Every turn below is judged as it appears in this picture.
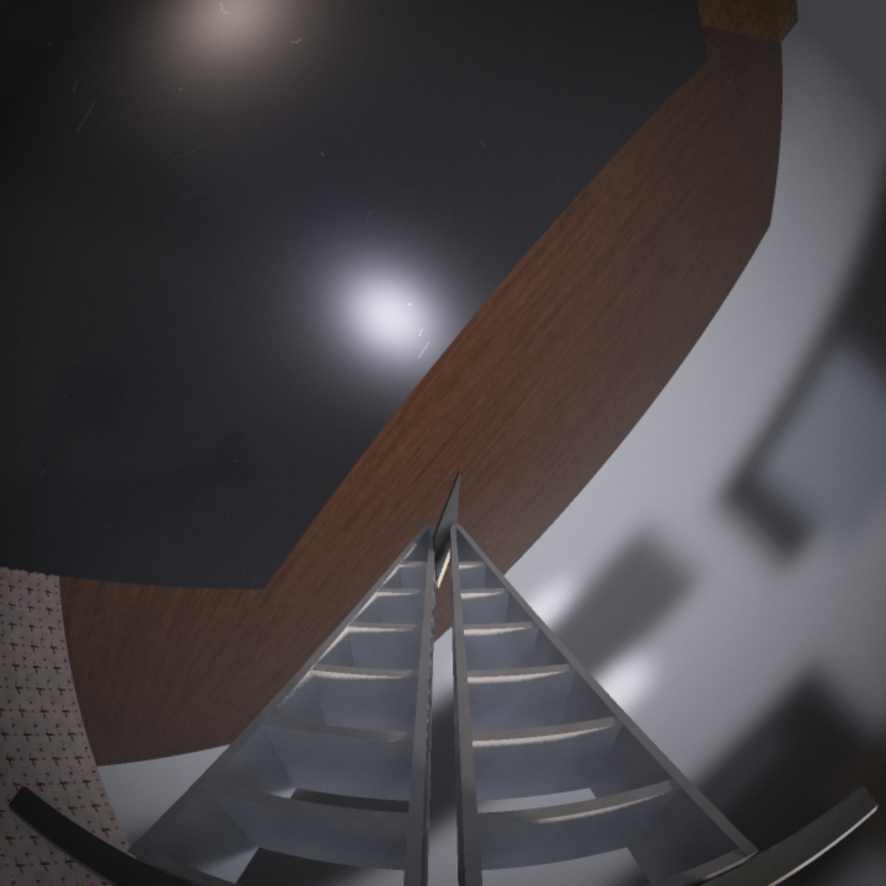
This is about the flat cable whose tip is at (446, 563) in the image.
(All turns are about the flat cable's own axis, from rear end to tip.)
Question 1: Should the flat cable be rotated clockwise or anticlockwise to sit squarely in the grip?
anticlockwise
